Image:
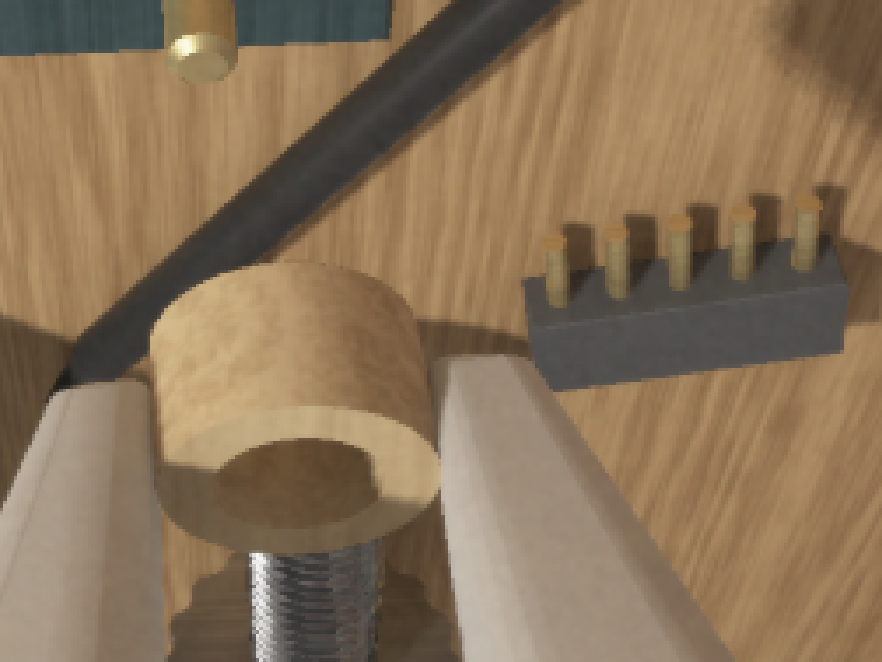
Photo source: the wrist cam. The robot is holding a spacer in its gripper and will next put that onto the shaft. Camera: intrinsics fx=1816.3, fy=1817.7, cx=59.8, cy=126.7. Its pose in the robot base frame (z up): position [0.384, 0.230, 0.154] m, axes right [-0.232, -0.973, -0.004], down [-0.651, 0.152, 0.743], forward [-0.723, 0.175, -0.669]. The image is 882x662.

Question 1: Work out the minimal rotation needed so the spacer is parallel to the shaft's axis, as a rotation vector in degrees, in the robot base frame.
[-1, 0, 0]
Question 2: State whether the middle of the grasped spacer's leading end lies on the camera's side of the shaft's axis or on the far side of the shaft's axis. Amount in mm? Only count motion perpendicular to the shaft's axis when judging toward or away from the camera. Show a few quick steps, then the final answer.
Leading end at (282, 340), shaft at (202, 67)
Gap along the axis ≈ 27.3 mm
Pushed straight on, it lands at (257, 73)
Its miss has a component of 11.3 px away from the camera
Scale that way ≈ 8.2 px/mm
Offset = 11.3 / 8.2 = 1.4 mm
Answer: far side, 1.4 mm
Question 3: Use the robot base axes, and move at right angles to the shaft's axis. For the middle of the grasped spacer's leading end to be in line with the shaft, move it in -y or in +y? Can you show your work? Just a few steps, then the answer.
Move right ≈ -4.6 mm, along [-0.11, -0.99, 0.00]
Move away from the camera ≈ -1.4 mm, along [-0.99, 0.11, 0.00]
y: -4.6 × -0.99 + -1.4 × 0.11 = 4.4 mm
Answer: +y
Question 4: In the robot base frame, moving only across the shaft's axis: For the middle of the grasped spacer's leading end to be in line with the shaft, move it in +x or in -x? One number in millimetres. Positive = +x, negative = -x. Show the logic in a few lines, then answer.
Move right ≈ -4.6 mm, along [-0.11, -0.99, 0.00]
Move away from the camera ≈ -1.4 mm, along [-0.99, 0.11, 0.00]
x: -4.6 × -0.11 + -1.4 × -0.99 = 1.9 mm
Answer: +1.9
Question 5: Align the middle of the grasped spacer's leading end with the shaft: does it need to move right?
no
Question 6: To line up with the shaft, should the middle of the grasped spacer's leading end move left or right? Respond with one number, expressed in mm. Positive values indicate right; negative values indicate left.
-4.6
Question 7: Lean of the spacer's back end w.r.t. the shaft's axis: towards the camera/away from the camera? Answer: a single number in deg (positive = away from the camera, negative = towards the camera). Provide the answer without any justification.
0
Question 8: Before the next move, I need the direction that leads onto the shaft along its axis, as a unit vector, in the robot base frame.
[0.00, 0.00, -1.00]
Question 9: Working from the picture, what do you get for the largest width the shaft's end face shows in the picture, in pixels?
49 px
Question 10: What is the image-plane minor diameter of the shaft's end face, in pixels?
34 px
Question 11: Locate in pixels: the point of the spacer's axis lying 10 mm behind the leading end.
(295, 457)
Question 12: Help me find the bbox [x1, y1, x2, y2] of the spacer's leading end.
[150, 259, 416, 413]
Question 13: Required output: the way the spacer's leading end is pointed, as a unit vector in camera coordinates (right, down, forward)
[0.00, -0.74, 0.67]
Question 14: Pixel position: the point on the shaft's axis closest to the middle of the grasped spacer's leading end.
(220, 334)
